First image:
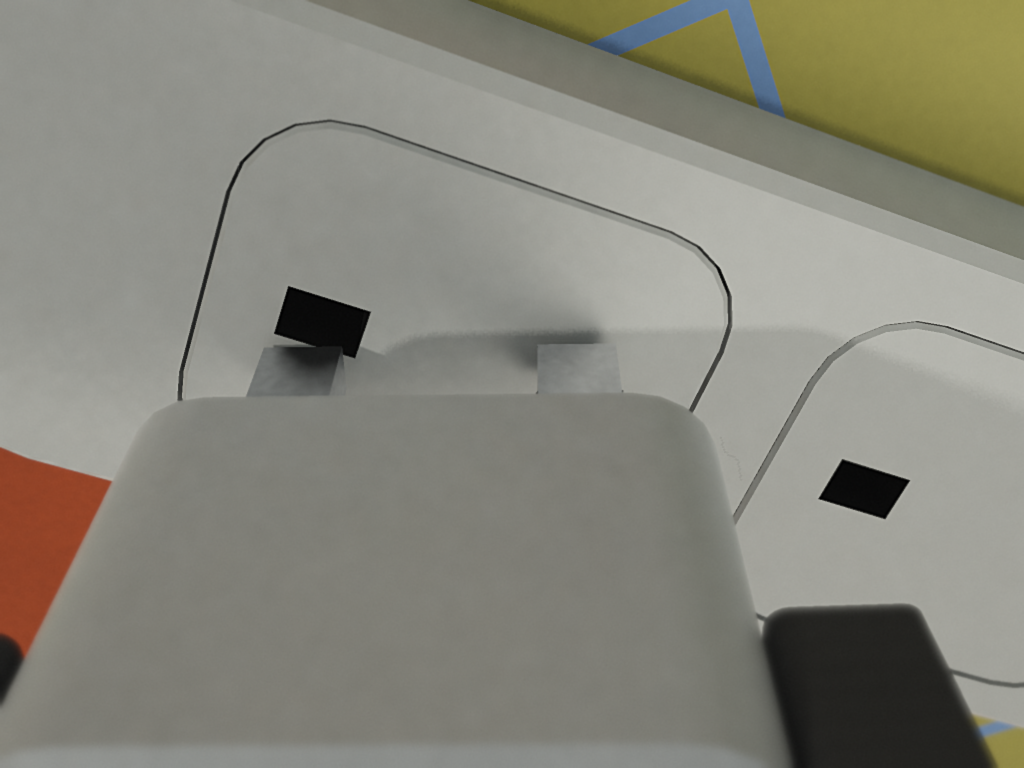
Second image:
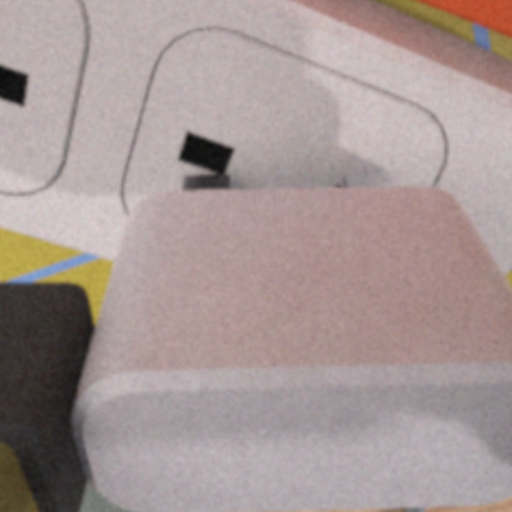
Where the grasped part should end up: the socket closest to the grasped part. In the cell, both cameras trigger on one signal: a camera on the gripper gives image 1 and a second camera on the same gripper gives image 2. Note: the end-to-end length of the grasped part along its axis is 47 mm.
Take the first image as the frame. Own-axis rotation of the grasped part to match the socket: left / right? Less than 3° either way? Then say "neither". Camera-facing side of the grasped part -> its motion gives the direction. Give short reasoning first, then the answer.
Across its tip, its midline runs from (268, 365) to (614, 361)
Matched to the socket, that would run from (272, 310) to (601, 414)
So it's rolled about 21° left
So: Right
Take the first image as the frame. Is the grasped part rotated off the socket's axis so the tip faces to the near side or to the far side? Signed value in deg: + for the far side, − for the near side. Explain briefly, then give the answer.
If it were straight, the grasped part would be seen about 29° from end-on
It's seen about 32° from end-on
Its tail end leans 32 - 29 = 3° to the far side, so its tip points to the near side
So: -3
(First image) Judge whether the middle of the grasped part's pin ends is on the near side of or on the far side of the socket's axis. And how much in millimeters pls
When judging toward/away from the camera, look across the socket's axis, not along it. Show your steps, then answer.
The first image: tip at (441, 363), socket at (451, 362)
The second image: tip at (286, 184), socket at (280, 180)
Let g be the gap along the axis, d the offset away from the first image's camera, and s the offset to the right in the first image
s ≈ -0.9 mm
In the first image it looks 0.1 mm out along the axis: 0.48 g + 0.88 d + 0.01 s = 0.1
In the second image it looks 0.7 mm out along the axis: 0.48 g - 0.87 d - 0.12 s = 0.7
Solving: g = 0.7 mm, d = -0.3 mm
So: 0.3 mm to the near side
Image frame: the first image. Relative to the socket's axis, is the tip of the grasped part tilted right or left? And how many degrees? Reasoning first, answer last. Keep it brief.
Tip at (441, 363)
30 mm back along its center line: (410, 625)
If it were straight, that would be at (427, 606)
The difference has a component of 15.5 px left
At about 16.83 px/mm, that's 15.5 / 16.83 = 0.9 mm
Its tail end leans asin(0.9 / 30) = 2° that way, so its tip points right
So: 2° right
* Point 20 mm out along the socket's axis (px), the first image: (446, 505)
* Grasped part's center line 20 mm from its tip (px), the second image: (297, 264)
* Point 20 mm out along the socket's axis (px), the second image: (283, 265)
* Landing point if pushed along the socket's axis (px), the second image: (286, 182)
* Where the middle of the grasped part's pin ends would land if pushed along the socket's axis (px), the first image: (441, 359)
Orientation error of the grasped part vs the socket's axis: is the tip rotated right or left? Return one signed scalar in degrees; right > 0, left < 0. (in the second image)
-2
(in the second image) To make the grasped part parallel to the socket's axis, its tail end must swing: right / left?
Left
